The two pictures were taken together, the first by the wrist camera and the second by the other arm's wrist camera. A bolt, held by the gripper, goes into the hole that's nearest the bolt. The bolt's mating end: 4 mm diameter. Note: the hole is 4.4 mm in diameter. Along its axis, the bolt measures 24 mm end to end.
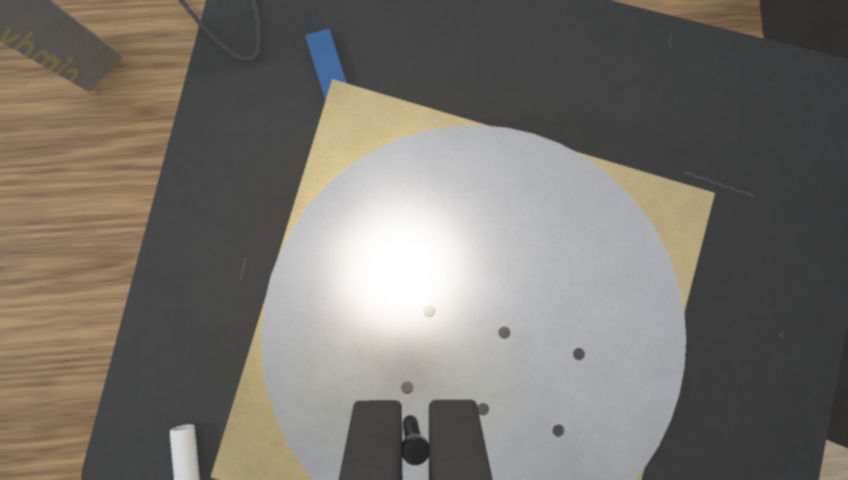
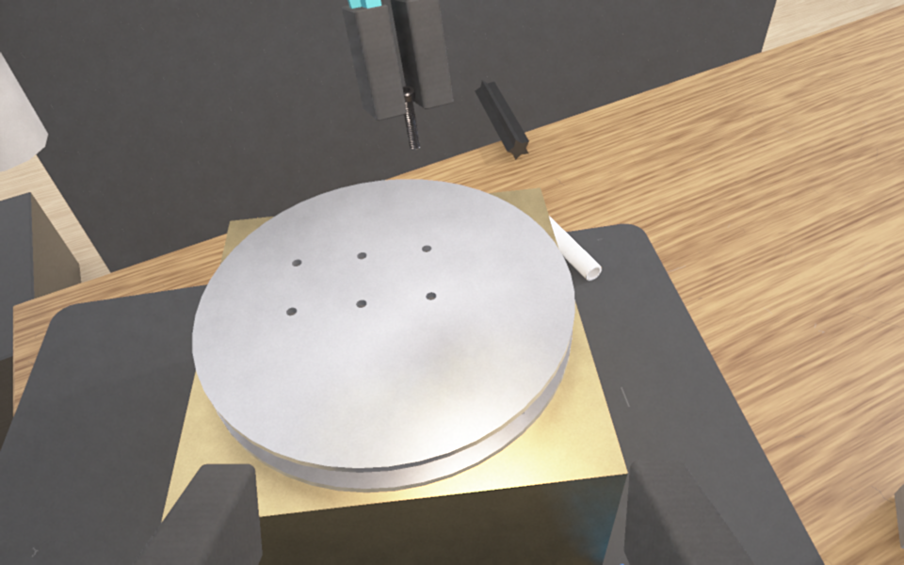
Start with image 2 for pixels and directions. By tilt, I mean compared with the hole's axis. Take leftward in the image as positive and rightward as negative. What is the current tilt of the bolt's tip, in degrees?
-2°
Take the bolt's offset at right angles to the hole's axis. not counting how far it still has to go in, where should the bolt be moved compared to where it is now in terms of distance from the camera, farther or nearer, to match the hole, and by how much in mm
farther, 2.0 mm
